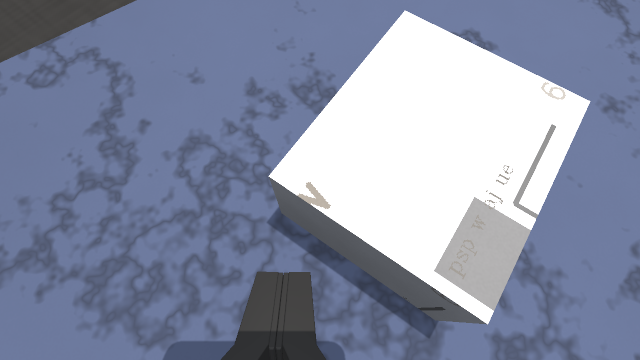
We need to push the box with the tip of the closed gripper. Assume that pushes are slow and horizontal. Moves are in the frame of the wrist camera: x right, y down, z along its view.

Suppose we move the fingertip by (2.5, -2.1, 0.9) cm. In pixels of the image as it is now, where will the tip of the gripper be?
(360, 215)

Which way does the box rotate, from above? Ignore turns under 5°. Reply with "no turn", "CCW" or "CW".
no turn

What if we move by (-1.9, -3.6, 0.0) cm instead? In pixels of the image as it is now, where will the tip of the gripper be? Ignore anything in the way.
(223, 173)

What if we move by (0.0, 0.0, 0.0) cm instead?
(284, 285)
